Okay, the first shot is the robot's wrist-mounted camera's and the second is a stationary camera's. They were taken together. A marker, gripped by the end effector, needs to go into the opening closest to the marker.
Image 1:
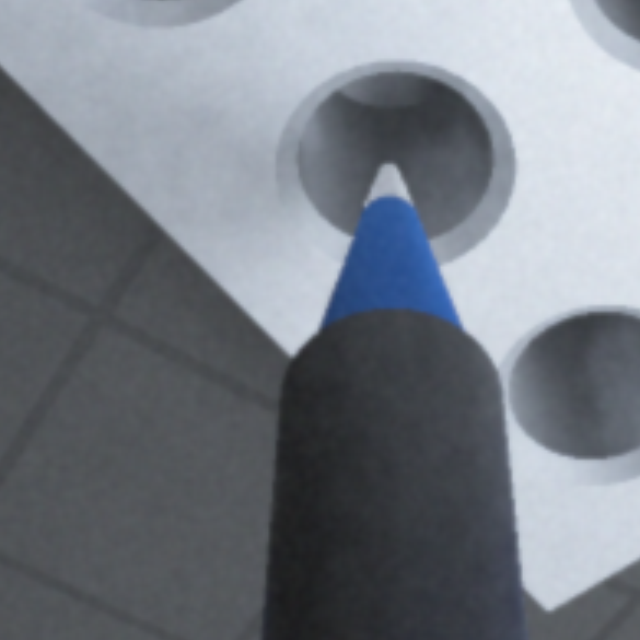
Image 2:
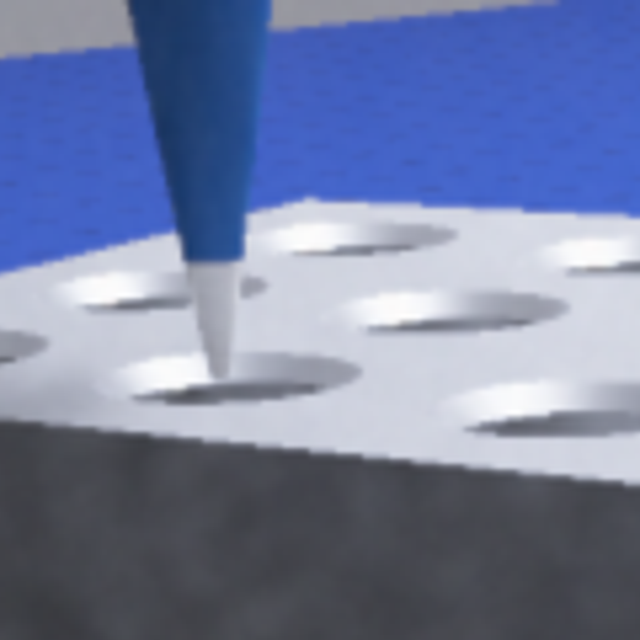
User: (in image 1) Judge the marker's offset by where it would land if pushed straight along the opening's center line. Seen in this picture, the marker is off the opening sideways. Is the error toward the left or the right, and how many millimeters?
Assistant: Toward the left, 1 mm
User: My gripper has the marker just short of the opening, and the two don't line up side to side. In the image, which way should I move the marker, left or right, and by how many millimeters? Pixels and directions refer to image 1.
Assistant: Right, 1 mm
